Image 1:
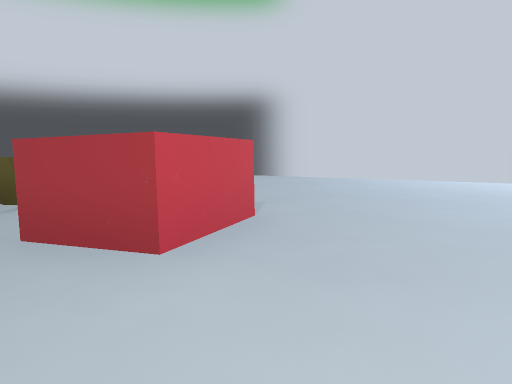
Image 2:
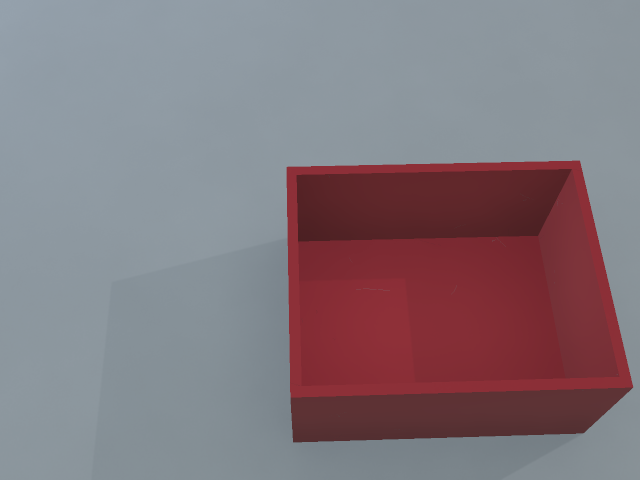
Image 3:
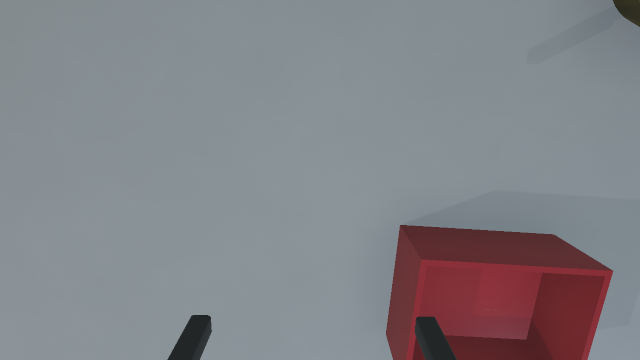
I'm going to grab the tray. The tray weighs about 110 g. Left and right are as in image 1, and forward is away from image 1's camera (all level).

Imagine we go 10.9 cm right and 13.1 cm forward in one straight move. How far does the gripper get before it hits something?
All the way
